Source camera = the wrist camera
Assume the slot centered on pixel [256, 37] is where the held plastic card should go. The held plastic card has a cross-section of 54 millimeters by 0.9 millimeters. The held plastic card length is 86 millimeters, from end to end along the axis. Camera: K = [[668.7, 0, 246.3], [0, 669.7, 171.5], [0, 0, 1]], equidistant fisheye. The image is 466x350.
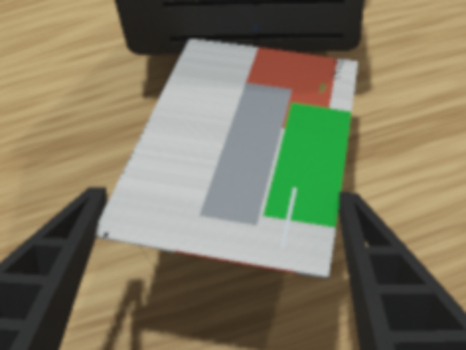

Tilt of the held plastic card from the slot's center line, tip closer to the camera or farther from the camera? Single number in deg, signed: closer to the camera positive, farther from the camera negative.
-14
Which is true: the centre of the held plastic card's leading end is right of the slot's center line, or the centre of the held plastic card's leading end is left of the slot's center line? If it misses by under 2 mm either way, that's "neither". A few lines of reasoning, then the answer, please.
Tip at (272, 50), slot at (256, 37)
Gap along the axis ≈ 4.9 mm
Pushed straight in, it lands at (272, 39)
Its miss has a component of 16.4 px right
Scale that way ≈ 3.12 px/mm
Offset = 16.4 / 3.12 = 5.3 mm
=> right
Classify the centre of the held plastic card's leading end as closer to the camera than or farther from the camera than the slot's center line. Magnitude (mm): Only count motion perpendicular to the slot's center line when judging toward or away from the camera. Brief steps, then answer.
Tip at (272, 50), slot at (256, 37)
Gap along the axis ≈ 4.9 mm
Pushed straight in, it lands at (272, 39)
Its miss has a component of 2.0 px farther from the camera
Scale that way ≈ 2.19 px/mm
Offset = 2.0 / 2.19 = 0.9 mm
=> farther, 0.9 mm
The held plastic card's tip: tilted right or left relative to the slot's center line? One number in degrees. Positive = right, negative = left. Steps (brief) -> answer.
Tip at (272, 50)
50 mm back along its center line: (240, 152)
If it were straight, that would be at (272, 184)
The difference has a component of 32.4 px left
At about 3.78 px/mm, that's 32.4 / 3.78 = 8.6 mm
Its back end leans asin(8.6 / 50) = 10° that way, so its tip points right
=> 10
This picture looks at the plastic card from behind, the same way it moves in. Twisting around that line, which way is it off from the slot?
Clockwise.
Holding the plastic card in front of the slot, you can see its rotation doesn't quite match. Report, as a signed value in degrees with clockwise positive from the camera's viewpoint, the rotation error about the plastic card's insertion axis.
+3 degrees
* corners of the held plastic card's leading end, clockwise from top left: (194, 39), (353, 60), (352, 63), (194, 41)
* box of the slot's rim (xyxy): [170, 33, 342, 42]
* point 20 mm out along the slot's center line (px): (255, 84)
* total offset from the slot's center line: 5.3 mm
